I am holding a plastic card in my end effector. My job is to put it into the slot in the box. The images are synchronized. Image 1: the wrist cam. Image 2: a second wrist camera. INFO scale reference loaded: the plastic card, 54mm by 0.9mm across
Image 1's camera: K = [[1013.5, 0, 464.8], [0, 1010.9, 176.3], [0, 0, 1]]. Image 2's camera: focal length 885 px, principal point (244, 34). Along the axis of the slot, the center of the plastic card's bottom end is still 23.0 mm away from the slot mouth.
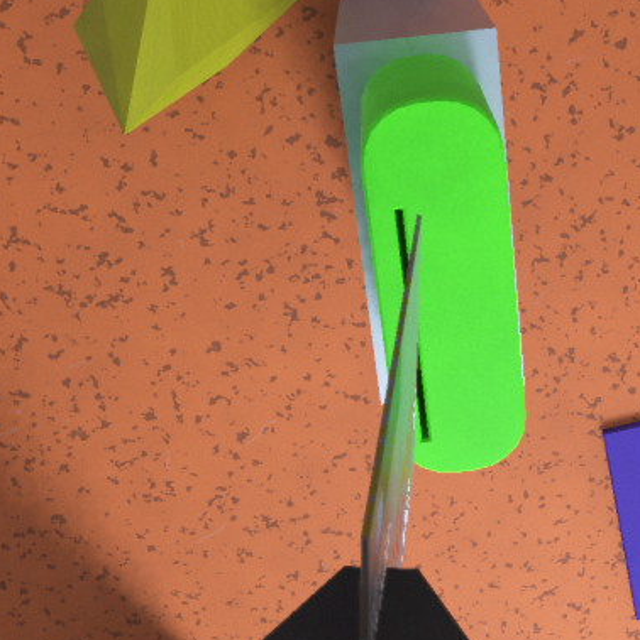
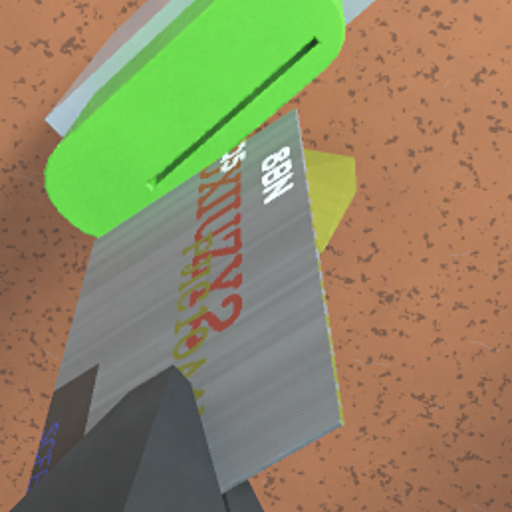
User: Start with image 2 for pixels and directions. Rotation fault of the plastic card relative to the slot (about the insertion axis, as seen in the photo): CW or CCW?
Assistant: CW

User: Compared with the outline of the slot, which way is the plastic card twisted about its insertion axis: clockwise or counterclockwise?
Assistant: It's twisted clockwise.

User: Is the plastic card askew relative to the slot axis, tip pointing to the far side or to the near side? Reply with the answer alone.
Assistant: near side

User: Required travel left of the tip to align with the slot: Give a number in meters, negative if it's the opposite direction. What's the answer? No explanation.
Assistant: -0.0047

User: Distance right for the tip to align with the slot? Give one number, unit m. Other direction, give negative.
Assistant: 0.0047

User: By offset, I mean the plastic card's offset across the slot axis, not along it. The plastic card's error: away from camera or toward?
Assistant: Away from the camera.

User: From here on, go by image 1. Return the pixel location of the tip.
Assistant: (415, 348)

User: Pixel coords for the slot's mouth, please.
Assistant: (412, 329)

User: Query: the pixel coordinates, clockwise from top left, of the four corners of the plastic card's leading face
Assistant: (416, 221), (421, 221), (413, 463), (409, 463)

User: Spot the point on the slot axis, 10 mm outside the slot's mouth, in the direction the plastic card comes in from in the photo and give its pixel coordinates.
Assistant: (414, 352)

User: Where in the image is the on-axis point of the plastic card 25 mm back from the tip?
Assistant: (405, 423)

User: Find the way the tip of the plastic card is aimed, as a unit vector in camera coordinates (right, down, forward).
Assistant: [0.02, -0.34, 0.94]

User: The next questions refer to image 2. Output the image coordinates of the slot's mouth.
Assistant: (231, 116)

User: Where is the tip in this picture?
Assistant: (193, 177)

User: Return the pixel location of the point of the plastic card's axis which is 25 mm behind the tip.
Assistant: (186, 243)

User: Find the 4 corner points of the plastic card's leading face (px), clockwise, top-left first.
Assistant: (99, 237), (289, 111), (292, 114), (101, 240)

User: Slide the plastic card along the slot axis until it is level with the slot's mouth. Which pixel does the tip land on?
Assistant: (205, 136)

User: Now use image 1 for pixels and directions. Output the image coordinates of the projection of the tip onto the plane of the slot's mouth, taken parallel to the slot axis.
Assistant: (410, 294)

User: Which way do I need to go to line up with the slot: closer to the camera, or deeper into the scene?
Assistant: Deeper into the scene.
